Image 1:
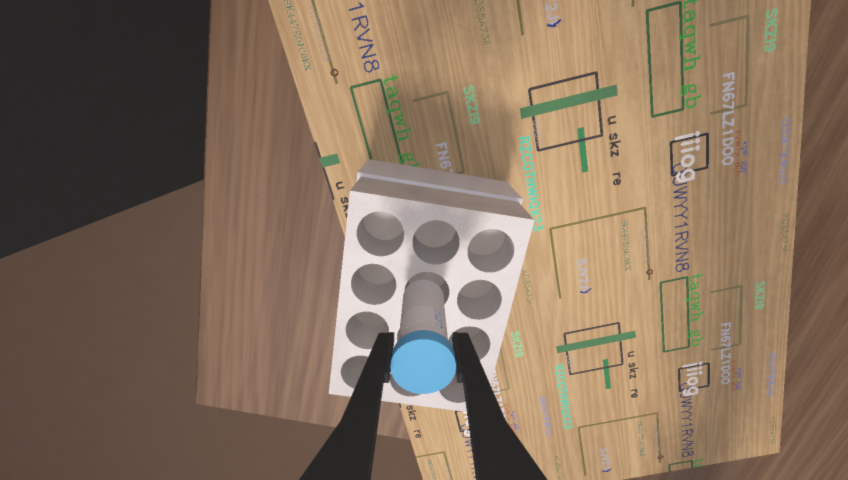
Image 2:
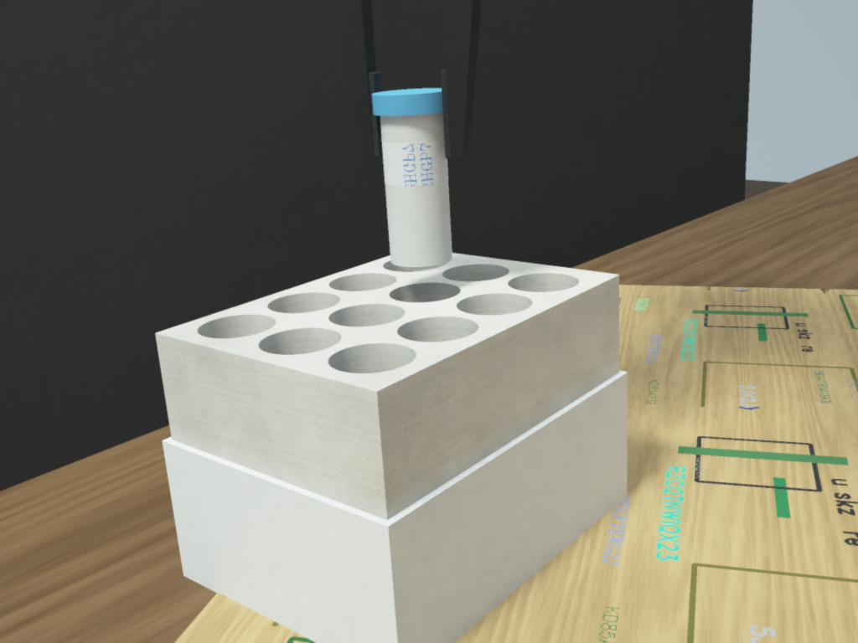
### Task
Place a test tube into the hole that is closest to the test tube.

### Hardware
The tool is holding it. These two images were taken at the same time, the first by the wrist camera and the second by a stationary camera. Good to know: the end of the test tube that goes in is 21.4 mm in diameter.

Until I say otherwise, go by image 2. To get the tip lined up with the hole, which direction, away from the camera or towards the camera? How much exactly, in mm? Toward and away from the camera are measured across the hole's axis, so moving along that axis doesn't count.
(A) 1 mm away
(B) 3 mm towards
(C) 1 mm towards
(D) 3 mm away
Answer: B
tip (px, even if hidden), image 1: [423, 297]
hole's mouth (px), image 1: [426, 292]
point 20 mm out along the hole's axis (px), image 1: [427, 310]
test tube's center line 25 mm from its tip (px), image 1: [423, 322]
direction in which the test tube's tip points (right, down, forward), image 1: [0.00, -0.33, 0.94]
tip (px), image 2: [421, 262]
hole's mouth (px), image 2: [424, 292]
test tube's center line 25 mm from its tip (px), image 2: [417, 190]
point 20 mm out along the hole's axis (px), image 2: [421, 236]
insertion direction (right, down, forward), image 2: [0.06, 0.95, 0.30]
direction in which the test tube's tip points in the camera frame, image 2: [0.06, 0.95, 0.30]
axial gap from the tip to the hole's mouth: 10 mm
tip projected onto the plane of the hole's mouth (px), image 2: [423, 289]
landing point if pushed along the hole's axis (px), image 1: [423, 288]
